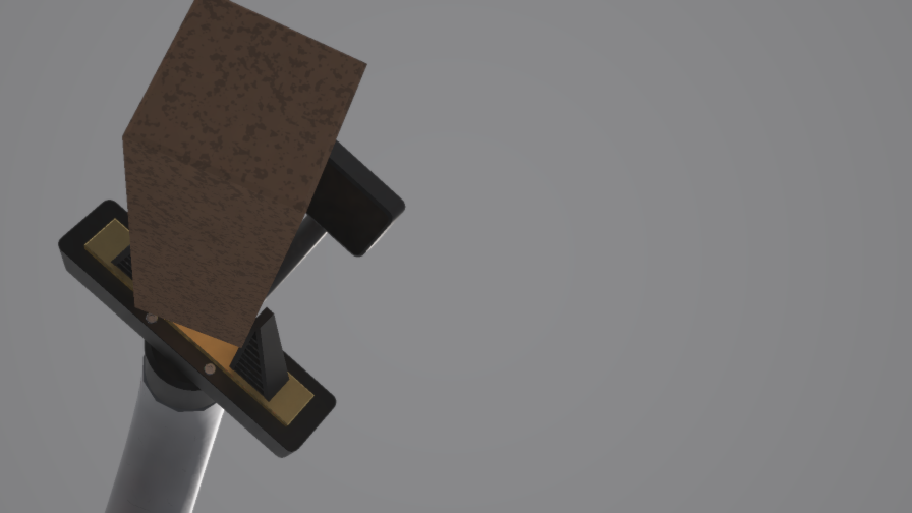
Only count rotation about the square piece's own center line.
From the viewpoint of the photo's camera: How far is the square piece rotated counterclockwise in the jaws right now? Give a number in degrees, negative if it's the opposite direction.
21
